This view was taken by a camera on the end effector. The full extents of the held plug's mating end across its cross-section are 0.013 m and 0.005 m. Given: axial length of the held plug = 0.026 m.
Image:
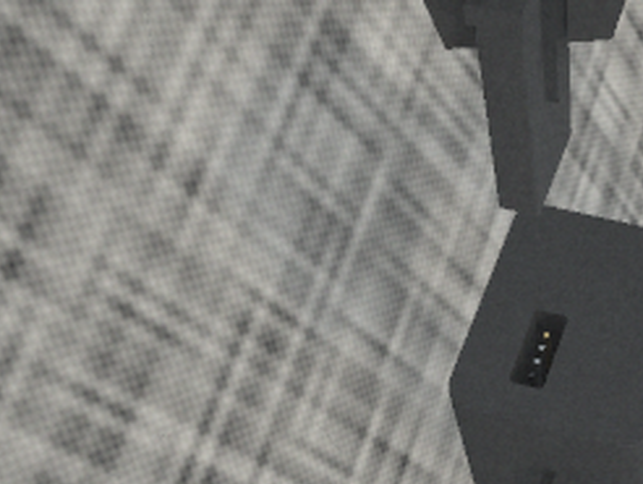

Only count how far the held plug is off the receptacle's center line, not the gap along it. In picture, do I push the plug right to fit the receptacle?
No
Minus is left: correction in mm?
-2 mm
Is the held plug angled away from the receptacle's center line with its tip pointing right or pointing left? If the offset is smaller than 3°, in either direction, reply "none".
none
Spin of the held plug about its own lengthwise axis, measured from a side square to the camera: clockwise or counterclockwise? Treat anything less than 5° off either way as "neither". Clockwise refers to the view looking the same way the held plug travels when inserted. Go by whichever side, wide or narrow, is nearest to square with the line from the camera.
clockwise
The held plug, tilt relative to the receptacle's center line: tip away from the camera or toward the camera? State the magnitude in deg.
0.0°
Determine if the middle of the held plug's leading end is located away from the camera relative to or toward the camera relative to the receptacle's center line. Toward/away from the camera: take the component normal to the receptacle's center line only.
toward
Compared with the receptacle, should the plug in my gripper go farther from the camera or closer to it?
It should go farther from the camera.
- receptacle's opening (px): (538, 348)
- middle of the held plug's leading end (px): (536, 170)
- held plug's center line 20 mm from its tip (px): (522, 10)
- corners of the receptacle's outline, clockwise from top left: (535, 308), (569, 317), (542, 389), (508, 381)
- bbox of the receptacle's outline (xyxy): [508, 308, 569, 389]
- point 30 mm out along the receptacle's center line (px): (524, 206)
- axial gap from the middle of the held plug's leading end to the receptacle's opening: 37 mm
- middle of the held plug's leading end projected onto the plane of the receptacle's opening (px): (551, 355)
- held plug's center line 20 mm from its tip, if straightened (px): (522, 10)
